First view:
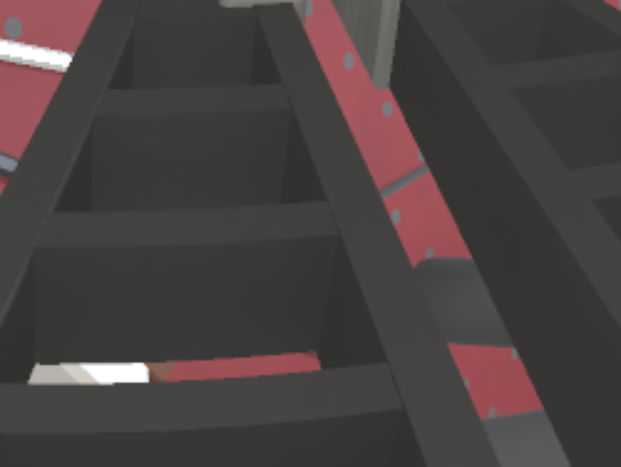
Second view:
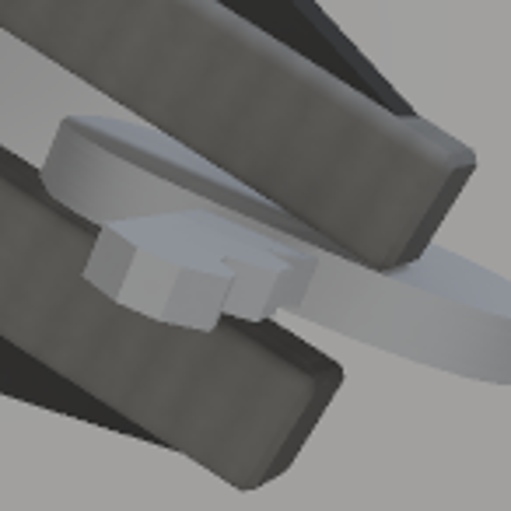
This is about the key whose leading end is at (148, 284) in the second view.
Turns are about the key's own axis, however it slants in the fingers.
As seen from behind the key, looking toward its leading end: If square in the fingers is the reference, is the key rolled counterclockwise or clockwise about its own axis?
clockwise

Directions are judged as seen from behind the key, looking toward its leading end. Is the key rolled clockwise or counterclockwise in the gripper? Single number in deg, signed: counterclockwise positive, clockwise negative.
-9.1

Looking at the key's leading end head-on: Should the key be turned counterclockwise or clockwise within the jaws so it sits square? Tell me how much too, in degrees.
9.1° clockwise

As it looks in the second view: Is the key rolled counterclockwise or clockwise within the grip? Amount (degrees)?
9.1° counterclockwise
